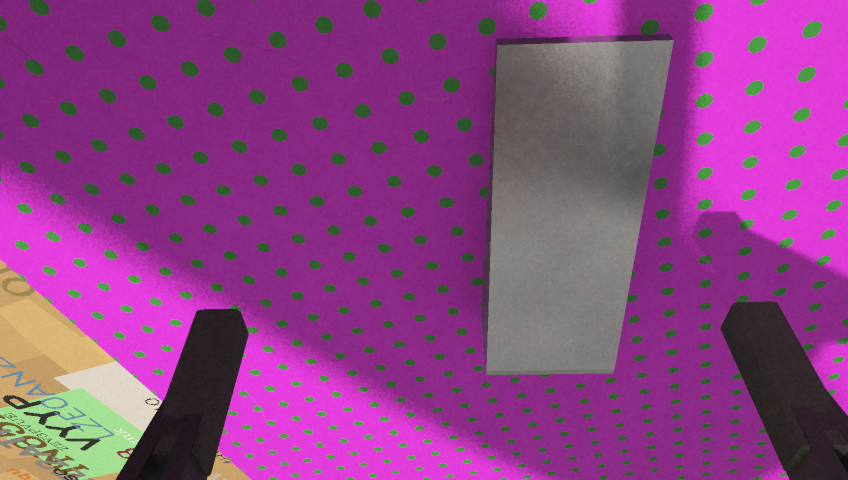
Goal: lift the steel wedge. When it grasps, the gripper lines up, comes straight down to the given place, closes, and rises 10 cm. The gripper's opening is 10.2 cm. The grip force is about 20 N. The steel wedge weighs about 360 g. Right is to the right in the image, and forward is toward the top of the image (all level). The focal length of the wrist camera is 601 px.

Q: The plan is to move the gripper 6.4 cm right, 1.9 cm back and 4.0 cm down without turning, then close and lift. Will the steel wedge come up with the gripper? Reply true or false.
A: false

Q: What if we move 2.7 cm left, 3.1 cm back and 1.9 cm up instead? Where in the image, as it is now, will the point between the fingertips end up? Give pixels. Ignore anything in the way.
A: (359, 471)
